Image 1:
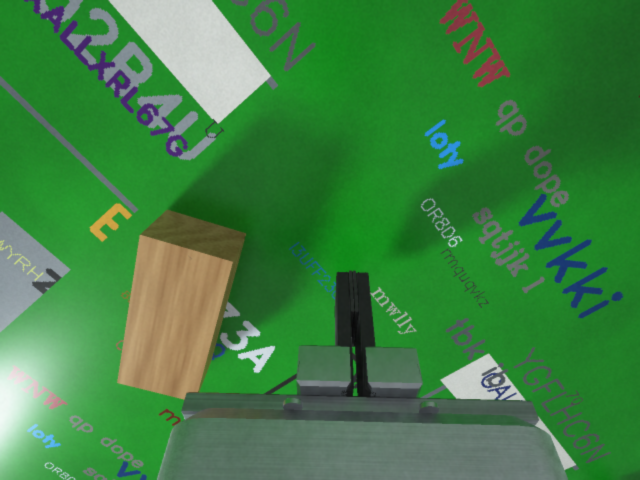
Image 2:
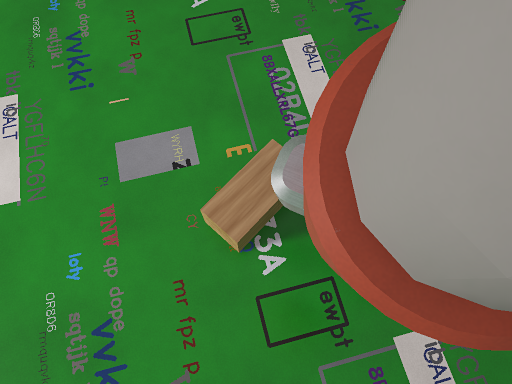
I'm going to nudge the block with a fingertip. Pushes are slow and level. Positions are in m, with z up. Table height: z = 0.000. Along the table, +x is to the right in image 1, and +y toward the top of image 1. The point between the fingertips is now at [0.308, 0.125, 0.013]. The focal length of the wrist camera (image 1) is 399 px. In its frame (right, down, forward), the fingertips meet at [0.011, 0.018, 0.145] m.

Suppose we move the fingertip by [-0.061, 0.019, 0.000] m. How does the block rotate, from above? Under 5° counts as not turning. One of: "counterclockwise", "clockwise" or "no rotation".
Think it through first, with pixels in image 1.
The push goes from [350, 289] to [175, 241].
In image 1, it goes mostly left.
The center of mass is at [181, 308].
The push's line passes above the center of mass.
Pushing left, above the center of mass, turns it counterclockwise.
Answer: counterclockwise

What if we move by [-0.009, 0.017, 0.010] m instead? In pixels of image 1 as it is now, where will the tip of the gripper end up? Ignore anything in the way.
[326, 260]
